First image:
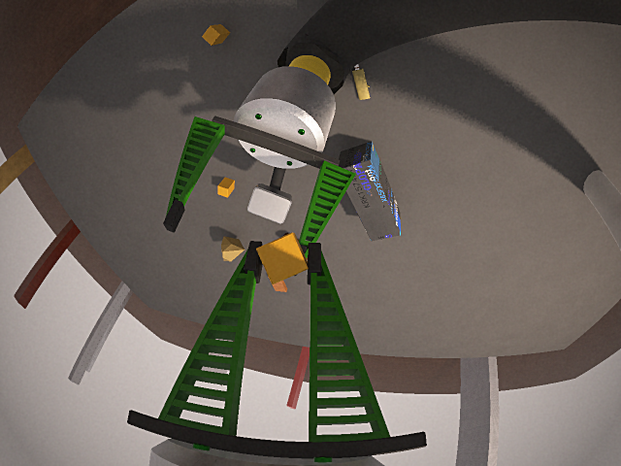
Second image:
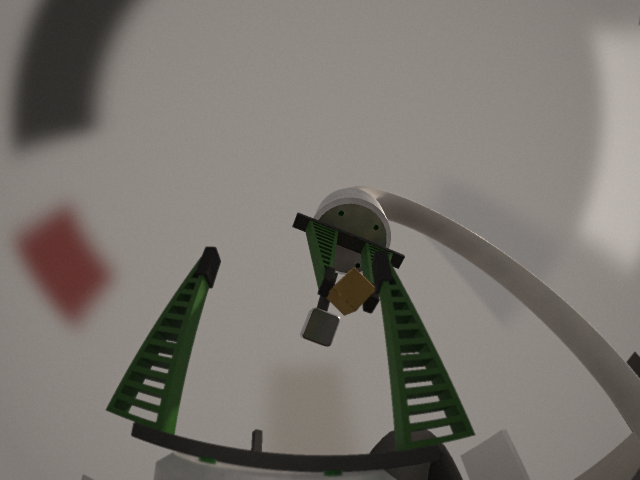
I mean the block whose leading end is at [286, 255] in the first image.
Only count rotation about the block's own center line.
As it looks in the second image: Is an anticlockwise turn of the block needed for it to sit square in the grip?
yes
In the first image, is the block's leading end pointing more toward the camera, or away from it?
away
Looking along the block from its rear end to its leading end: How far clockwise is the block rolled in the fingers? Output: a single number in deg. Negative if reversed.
-25
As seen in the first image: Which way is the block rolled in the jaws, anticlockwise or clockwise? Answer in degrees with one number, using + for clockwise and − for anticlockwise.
-25
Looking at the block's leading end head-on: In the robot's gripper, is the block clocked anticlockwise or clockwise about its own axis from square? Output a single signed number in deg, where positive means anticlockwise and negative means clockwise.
-25
